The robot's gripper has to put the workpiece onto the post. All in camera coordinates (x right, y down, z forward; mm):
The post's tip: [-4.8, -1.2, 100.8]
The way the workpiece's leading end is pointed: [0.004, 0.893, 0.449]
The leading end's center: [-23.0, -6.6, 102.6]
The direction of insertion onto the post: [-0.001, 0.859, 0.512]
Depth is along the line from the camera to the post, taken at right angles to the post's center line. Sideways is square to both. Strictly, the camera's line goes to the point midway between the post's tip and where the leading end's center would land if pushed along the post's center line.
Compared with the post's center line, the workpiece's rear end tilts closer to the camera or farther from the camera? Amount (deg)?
farther, 4°

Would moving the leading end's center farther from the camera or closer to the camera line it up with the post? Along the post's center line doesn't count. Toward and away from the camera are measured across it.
closer

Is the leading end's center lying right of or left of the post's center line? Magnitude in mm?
left, 17 mm
